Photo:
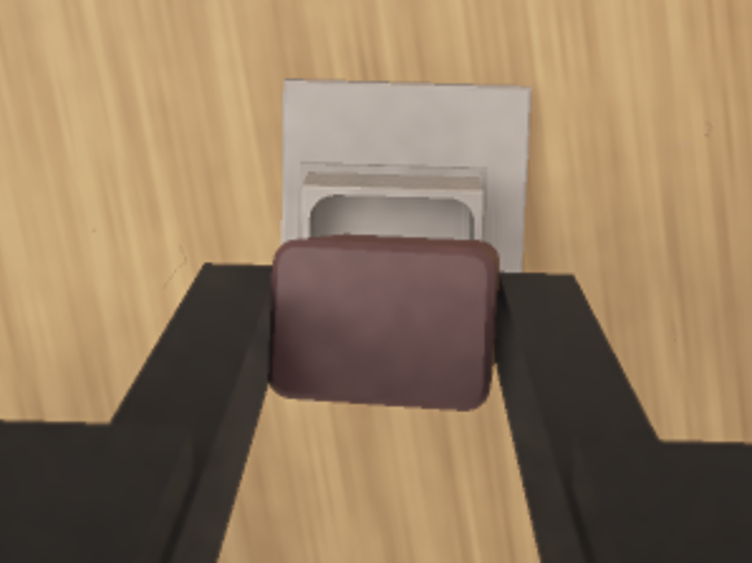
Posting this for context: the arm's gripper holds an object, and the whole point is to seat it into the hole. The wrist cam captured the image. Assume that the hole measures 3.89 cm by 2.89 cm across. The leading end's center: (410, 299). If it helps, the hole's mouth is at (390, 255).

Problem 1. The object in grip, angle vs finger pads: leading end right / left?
right
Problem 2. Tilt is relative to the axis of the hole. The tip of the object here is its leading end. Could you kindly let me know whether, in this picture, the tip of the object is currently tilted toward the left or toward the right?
The tip is tilted toward the right.
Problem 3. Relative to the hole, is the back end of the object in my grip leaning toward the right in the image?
No
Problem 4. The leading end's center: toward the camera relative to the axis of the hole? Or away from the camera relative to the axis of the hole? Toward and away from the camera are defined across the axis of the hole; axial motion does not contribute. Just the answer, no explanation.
toward
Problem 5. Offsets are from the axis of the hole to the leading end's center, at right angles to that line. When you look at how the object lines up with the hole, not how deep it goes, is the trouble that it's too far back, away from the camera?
No
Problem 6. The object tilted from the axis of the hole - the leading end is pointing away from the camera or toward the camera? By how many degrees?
15° away
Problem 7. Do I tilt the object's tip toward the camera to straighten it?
Yes.
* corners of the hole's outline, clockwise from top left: (309, 193), (475, 198), (470, 316), (308, 311)
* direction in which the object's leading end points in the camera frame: [0.12, 0.08, 0.99]
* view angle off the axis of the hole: 17°
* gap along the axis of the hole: 39.7 mm
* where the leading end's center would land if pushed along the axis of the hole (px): (408, 242)
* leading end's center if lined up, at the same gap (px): (389, 314)
